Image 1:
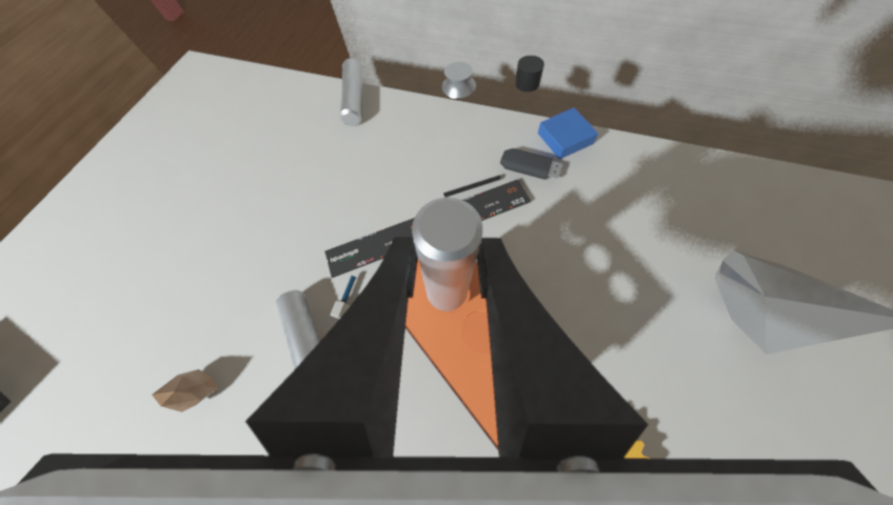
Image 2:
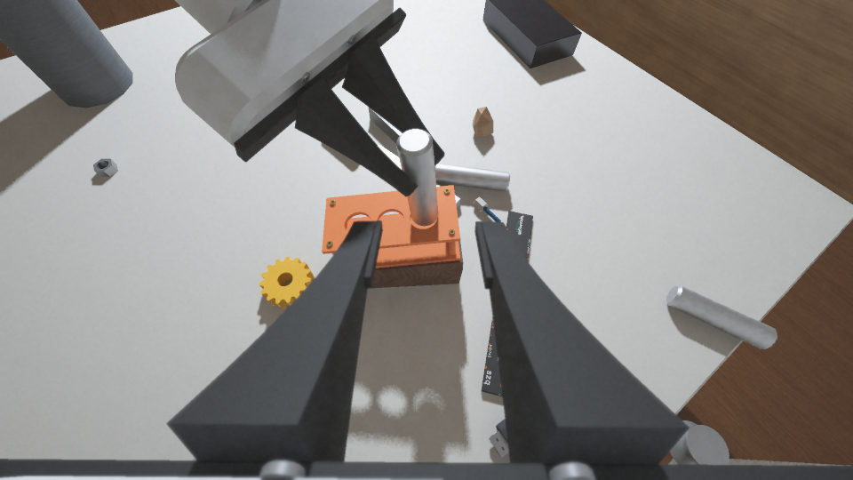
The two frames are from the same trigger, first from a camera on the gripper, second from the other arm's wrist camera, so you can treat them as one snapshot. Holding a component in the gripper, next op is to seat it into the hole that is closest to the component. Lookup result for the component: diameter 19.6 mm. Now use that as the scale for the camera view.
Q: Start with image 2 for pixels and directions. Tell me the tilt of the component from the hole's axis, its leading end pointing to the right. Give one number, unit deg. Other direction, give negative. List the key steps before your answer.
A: Leading end at x=424, y=215
50 mm back along its center line: x=418, y=170
If it were straight, that would be at x=418, y=170
The difference has a component of 0.4 px to the right
At about 1.68 px/mm, that's 0.4 / 1.68 = 0.2 mm
Its back end leans asin(0.2 / 50) = 0° that way
Answer: 0
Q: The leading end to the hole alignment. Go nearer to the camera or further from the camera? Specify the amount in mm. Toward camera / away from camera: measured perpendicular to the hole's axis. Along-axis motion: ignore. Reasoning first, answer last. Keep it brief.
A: Image 2: leading end at x=424, y=215, hole at x=423, y=217
Image 1: leading end at x=447, y=291, hole at x=449, y=292
Let g be the gap along the axis, d the offset away from image 2's camera, and s the offset to the right in image 2
s ≈ 1.1 mm
In image 2 it looks 0.8 mm out along the axis: 0.54 g + 0.84 d = 0.8
In image 1 it looks 0.2 mm out along the axis: 0.23 g - 0.69 d + 0.68 s = 0.2
Solving: g = 0.2 mm, d = 0.8 mm
Answer: 0.8 mm nearer
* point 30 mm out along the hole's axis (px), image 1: x=450, y=275
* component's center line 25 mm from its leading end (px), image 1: x=447, y=277
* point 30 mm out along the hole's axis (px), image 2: x=419, y=192
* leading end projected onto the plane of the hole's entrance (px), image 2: x=424, y=215
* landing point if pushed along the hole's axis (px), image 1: x=447, y=292
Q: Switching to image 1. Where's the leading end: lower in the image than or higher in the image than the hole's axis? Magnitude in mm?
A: 0.2 mm higher
